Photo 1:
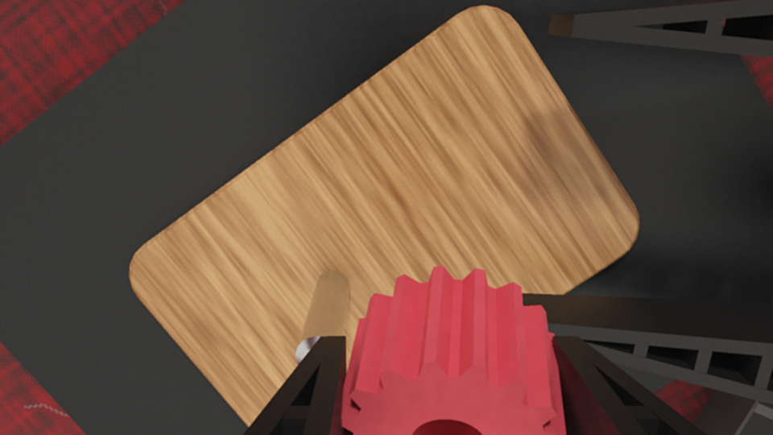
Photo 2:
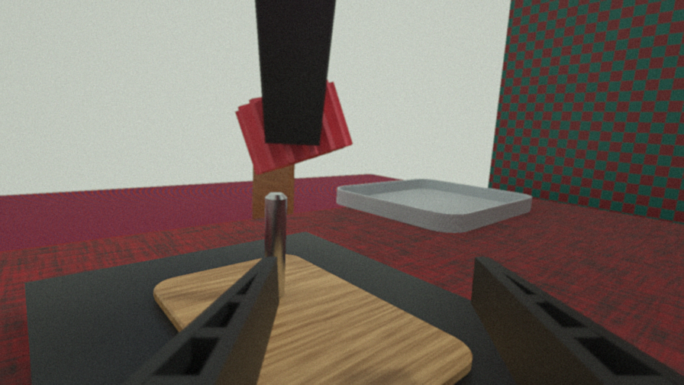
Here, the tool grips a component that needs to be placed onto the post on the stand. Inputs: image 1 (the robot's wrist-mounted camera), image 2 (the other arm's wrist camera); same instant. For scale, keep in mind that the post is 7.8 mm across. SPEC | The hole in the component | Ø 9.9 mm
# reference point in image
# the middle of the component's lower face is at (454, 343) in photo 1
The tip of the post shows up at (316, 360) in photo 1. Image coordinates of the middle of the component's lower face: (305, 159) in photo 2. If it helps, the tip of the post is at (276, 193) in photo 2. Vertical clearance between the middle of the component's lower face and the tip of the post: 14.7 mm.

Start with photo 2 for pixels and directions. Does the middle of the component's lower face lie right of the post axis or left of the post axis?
Right
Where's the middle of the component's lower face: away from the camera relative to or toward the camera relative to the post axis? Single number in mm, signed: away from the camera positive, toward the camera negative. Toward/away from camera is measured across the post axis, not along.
-22.9
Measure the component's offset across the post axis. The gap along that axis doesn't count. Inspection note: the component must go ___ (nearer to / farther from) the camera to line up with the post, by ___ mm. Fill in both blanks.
Farther from, 22.9 mm
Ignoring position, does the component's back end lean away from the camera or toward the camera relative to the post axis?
Away
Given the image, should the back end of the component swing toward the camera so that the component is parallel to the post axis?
Yes
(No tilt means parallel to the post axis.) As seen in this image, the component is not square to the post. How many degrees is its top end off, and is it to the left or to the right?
20 degrees, to the left
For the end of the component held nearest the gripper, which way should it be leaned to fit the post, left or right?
right
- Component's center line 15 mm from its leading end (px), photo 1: (449, 423)
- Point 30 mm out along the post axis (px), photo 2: (278, 107)
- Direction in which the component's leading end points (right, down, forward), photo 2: [0.30, 0.95, 0.08]
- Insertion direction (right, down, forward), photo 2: [-0.05, 0.98, 0.18]
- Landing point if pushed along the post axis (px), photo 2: (303, 208)
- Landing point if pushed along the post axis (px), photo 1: (445, 307)
